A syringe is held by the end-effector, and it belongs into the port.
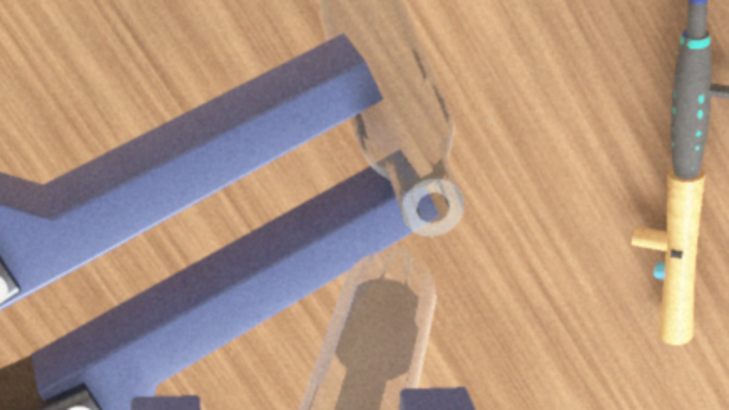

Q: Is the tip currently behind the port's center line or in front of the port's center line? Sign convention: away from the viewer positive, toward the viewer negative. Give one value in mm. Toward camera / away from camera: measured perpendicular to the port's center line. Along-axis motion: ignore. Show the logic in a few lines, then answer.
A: Tip at (399, 259), port at (433, 207)
Gap along the axis ≈ 7.1 mm
Pushed straight in, it lands at (391, 232)
Its miss has a component of 9.2 px away from the viewer
Scale that way ≈ 7.47 px/mm
Offset = 9.2 / 7.47 = 1.2 mm
Final answer: 1.2
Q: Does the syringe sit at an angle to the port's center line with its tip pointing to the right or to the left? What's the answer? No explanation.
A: Right
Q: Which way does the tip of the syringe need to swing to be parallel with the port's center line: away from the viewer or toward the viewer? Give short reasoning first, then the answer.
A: Tip at (399, 259)
30 mm back along its center line: (373, 352)
If it were straight, that would be at (441, 394)
The difference has a component of 55.0 px toward the viewer
At about 8.35 px/mm, that's 55.0 / 8.35 = 6.6 mm
Its tail end leans asin(6.6 / 30) = 13° that way, so its tip points away from the viewer
Final answer: Toward
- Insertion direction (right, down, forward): [-0.09, -0.56, 0.83]
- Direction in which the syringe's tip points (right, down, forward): [0.15, -0.42, 0.90]
